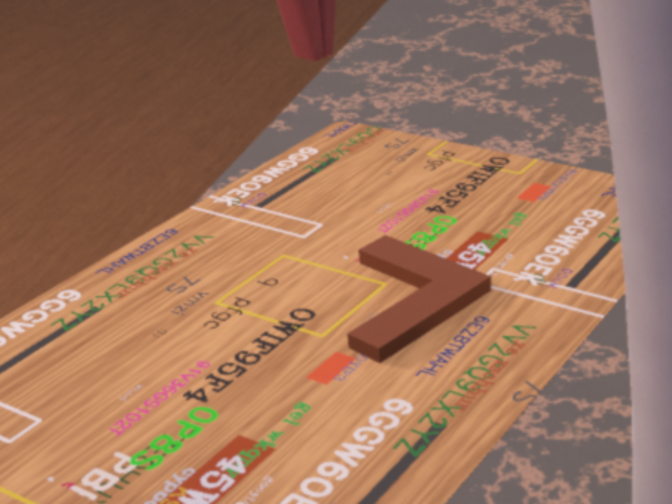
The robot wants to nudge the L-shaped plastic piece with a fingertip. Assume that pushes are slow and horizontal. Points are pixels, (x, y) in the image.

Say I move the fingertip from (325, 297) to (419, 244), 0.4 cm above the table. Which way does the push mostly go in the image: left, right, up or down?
right

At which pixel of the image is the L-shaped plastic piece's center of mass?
(416, 291)

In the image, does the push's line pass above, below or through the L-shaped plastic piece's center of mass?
Above it

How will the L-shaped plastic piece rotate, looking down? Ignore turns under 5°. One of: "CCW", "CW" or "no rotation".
CW
